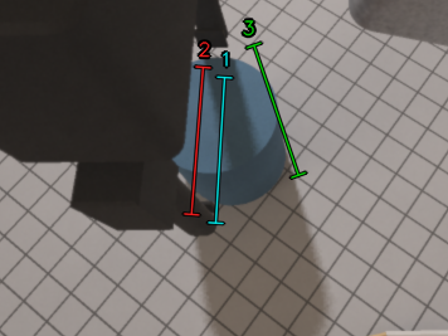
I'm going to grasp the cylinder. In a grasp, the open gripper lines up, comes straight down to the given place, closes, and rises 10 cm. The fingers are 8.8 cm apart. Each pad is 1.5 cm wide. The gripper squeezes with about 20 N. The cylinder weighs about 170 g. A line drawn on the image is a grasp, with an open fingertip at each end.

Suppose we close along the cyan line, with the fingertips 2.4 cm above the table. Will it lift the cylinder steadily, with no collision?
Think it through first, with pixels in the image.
Open fingertips: (224, 77) and (215, 223)
Way in: clear.
The fingers overlap it by 3.8 cm from their tips.
Width at the pads: 6.2 cm
Once gripped, the pads press on it head-on.
Weight: about 170 g
Center of mass: (225, 136), 0.4 cm horizontally from the middle of where it's gripped
The pads can hold that.
Answer: Yes.
